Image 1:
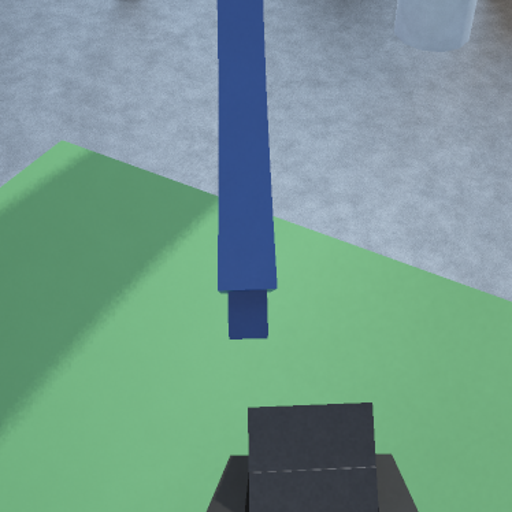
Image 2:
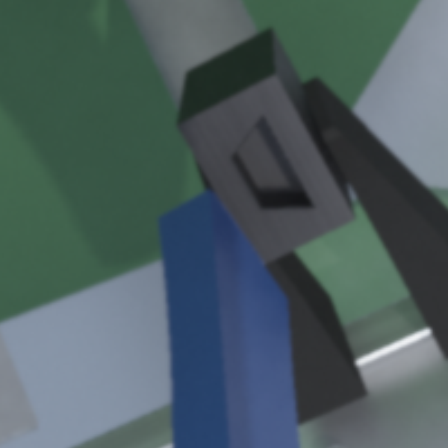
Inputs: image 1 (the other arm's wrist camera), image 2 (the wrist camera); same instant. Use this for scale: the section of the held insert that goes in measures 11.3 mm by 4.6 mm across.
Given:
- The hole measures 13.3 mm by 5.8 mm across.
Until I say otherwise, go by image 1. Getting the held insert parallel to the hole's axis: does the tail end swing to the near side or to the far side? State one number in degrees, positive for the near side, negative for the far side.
-7.6
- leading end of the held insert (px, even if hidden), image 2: (222,234)
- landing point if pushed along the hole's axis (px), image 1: (248,407)
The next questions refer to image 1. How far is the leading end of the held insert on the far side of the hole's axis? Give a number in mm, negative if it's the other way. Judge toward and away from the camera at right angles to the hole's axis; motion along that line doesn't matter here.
-1.4
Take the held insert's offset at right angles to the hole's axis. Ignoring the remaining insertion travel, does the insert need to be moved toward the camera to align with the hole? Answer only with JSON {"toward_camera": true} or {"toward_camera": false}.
{"toward_camera": false}
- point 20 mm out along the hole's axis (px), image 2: (270,239)
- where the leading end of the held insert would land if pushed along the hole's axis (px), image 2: (223,207)
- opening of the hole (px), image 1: (306,405)
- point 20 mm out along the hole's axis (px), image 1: (300,245)
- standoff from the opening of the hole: 8.3 mm
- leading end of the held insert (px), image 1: (247,337)
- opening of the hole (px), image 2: (267,173)
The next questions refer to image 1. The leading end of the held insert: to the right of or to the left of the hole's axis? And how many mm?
6.9 mm left
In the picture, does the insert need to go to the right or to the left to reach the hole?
It needs to go to the right.
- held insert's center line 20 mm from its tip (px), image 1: (243,176)
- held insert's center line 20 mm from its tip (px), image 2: (230,332)
